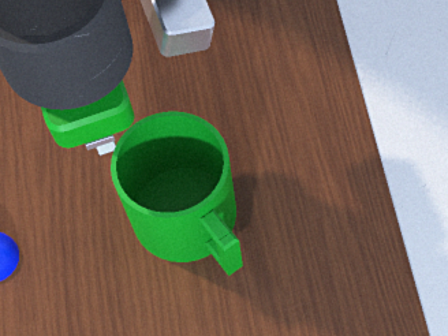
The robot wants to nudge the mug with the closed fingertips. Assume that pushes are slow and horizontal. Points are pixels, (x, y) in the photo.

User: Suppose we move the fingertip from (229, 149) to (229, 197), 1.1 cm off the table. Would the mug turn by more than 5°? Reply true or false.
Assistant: true
